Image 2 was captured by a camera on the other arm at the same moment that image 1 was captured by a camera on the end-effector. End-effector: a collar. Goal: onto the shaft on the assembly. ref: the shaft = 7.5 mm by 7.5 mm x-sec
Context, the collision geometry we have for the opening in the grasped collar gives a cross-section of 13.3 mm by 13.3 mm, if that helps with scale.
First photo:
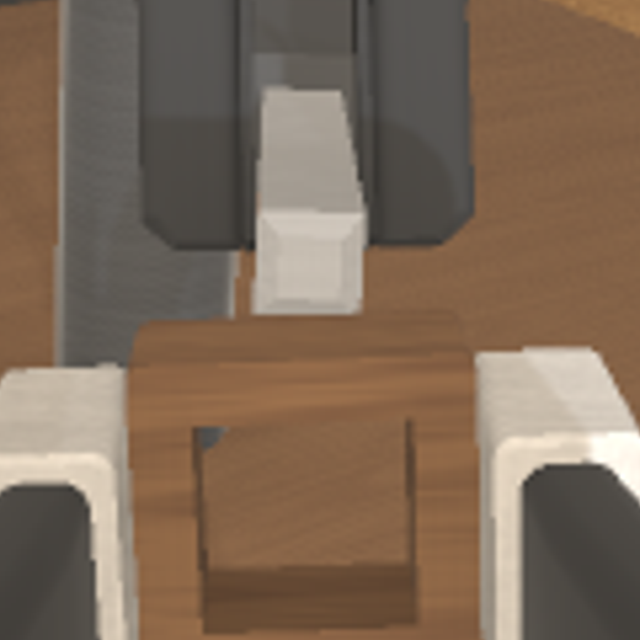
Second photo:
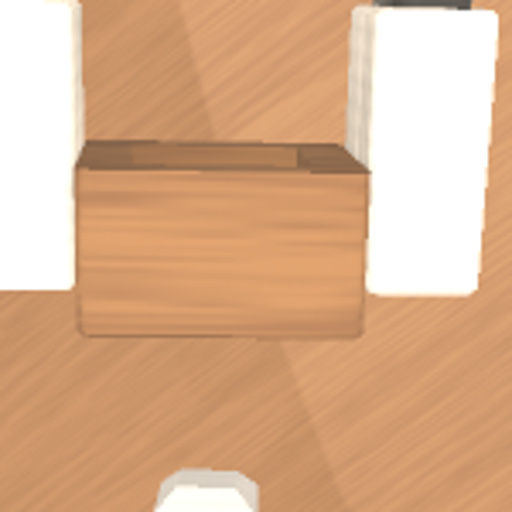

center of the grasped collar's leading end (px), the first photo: (304, 470)
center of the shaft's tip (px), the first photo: (309, 269)
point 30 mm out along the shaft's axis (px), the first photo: (316, 384)
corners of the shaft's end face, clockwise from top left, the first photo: (279, 237), (342, 240), (339, 301), (276, 298)
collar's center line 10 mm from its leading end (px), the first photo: (306, 519)
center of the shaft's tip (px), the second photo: (207, 478)
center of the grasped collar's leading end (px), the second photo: (215, 310)
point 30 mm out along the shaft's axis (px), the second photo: (213, 54)
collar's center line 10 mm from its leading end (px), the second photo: (217, 180)
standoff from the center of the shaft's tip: 10.4 mm
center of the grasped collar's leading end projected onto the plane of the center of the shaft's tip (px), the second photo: (214, 437)
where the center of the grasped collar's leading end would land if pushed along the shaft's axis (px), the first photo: (302, 425)
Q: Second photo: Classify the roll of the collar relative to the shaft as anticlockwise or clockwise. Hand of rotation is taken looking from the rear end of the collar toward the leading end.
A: anticlockwise
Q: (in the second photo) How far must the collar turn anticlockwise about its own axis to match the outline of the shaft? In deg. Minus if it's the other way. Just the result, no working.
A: -5
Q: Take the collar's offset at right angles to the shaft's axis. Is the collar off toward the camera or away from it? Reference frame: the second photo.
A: away
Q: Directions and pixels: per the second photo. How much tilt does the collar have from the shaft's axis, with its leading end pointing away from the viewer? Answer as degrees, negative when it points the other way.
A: 0
